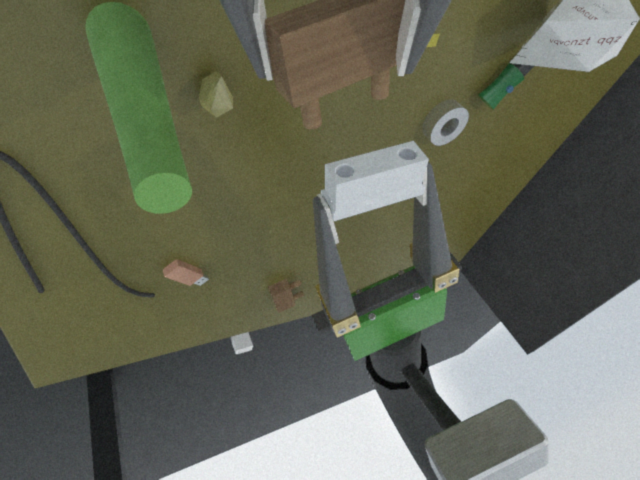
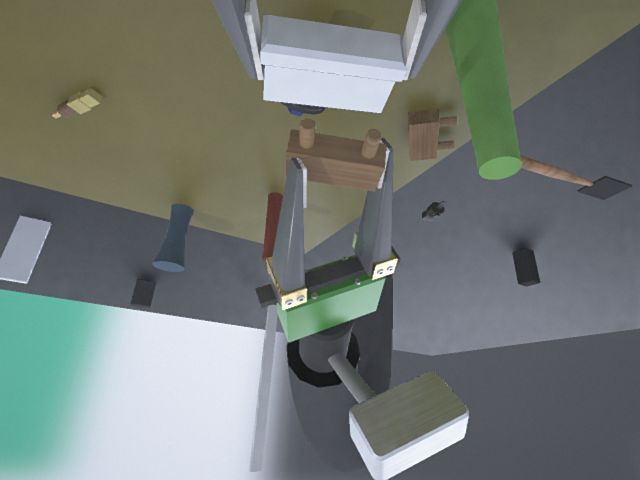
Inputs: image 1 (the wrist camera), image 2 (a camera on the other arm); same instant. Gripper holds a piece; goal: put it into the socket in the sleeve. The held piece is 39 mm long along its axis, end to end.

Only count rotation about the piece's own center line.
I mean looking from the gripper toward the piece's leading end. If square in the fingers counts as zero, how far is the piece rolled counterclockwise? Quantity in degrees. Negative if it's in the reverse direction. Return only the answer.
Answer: 28
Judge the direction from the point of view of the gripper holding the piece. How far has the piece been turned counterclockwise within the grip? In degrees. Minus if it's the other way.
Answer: 28
